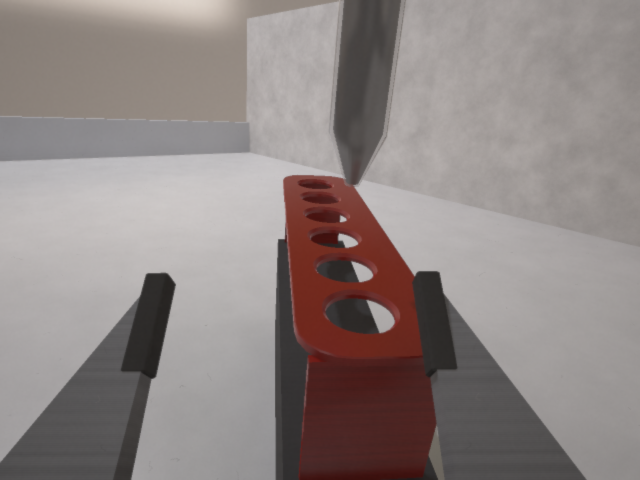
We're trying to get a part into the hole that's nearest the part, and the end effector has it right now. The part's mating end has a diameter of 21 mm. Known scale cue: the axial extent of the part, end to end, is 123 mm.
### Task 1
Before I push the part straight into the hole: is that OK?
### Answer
Yes. It's lined up and straight, so push it straight in.
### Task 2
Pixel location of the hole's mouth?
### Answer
[345, 266]
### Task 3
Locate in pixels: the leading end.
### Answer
[352, 185]
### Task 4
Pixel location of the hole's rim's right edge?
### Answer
[373, 269]
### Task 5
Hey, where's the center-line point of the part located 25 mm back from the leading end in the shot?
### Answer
[359, 115]
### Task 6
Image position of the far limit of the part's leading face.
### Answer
[352, 183]
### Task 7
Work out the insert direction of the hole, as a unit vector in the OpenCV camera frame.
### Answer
[-0.07, 0.92, 0.40]
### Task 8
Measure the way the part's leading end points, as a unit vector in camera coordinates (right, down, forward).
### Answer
[-0.07, 0.92, 0.39]
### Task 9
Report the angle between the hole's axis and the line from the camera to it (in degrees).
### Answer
63°
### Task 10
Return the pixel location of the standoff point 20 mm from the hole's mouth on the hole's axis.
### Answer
[350, 221]
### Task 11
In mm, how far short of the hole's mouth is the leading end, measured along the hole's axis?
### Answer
34.3 mm
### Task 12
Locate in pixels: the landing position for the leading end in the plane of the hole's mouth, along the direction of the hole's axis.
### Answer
[343, 266]
